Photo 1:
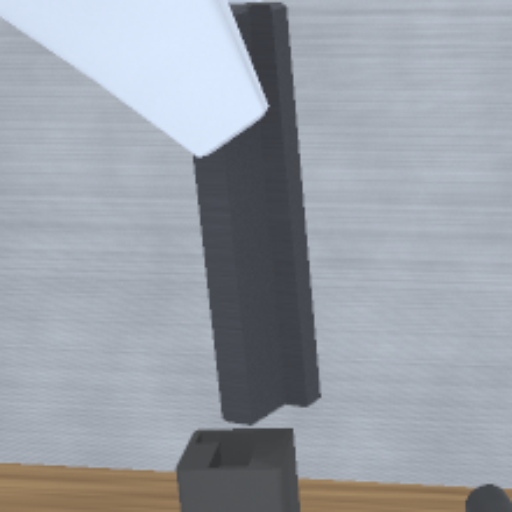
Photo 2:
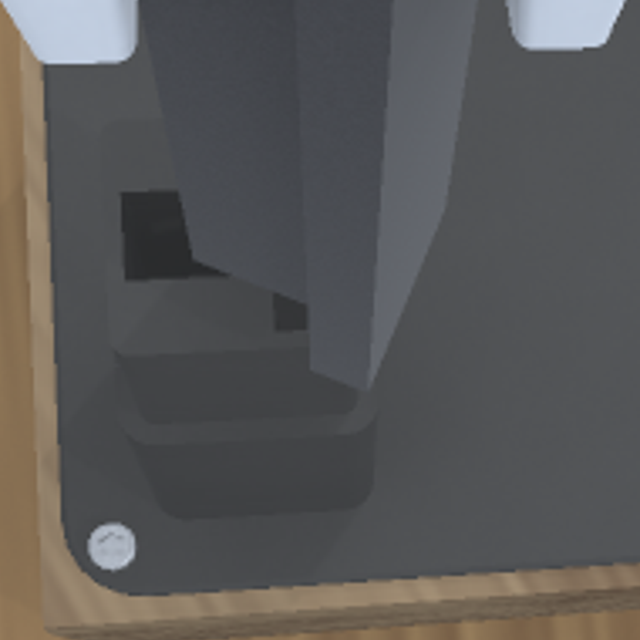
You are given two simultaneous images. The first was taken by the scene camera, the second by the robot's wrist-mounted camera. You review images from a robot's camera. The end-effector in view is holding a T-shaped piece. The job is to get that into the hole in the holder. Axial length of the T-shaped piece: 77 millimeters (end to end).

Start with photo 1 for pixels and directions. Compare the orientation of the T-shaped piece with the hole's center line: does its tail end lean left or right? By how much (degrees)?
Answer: 0°
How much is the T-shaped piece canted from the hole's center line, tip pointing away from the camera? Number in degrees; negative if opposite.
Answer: 0
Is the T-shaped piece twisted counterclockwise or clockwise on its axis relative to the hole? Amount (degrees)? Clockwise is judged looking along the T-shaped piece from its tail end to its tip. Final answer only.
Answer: 26° clockwise
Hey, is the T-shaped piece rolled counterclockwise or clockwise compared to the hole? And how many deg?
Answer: 26° clockwise
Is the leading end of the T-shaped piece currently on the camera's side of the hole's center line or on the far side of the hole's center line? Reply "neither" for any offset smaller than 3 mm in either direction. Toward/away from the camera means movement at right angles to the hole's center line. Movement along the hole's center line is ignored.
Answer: far side
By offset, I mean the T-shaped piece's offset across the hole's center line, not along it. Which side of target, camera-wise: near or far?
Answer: Far.
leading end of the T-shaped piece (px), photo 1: [262, 410]
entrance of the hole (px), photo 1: [235, 448]
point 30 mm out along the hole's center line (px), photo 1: [220, 301]
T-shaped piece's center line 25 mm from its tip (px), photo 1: [249, 288]
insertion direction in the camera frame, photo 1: [0.11, 0.92, 0.37]
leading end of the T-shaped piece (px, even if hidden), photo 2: [309, 264]
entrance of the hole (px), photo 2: [230, 232]
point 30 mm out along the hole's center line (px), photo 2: [206, 95]
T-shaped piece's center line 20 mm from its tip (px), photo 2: [306, 177]
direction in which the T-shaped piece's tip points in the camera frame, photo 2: [-0.16, 0.19, 0.97]
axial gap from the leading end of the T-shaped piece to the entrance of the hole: 5 mm
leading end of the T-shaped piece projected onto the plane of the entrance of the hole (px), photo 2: [310, 283]
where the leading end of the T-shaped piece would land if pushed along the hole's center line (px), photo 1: [264, 435]
